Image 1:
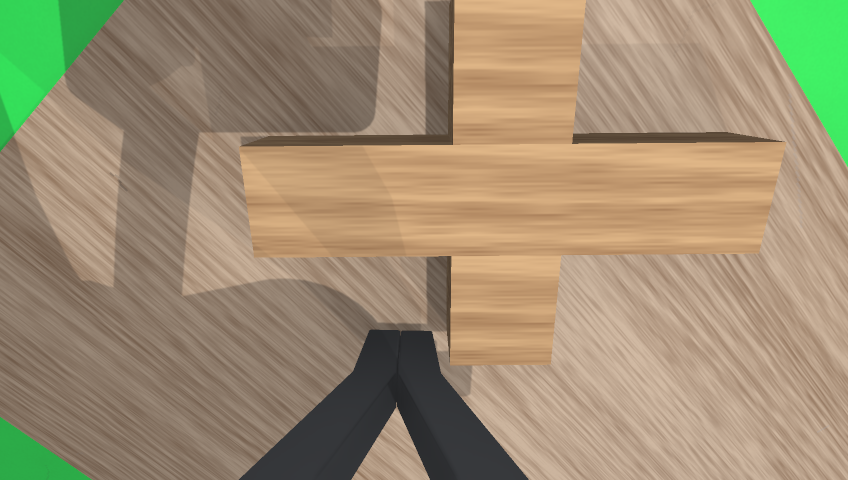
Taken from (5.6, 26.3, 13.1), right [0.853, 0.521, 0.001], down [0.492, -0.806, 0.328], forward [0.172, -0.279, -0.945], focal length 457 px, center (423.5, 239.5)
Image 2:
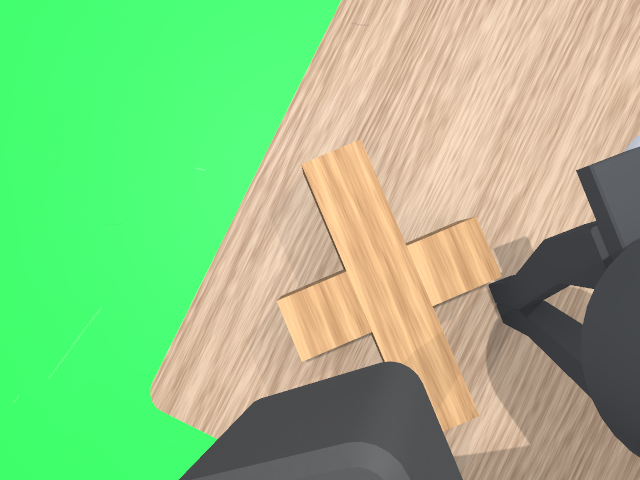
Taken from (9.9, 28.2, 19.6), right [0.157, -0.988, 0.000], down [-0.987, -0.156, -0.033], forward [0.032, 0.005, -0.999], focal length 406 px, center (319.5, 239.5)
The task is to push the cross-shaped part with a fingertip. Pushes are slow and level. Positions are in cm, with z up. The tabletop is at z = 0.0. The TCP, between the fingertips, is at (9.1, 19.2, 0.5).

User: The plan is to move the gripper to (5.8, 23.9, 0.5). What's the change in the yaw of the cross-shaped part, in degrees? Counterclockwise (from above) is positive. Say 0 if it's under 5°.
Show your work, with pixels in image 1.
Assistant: The push goes from (400, 347) to (383, 165).
In image 1, it goes mostly up.
The center of mass is at (501, 191). Projected to the push's height, it's at (498, 187).
The push's line passes left of the center of mass.
Pushing up, left of the center of mass, turns it clockwise.
Answer: -21
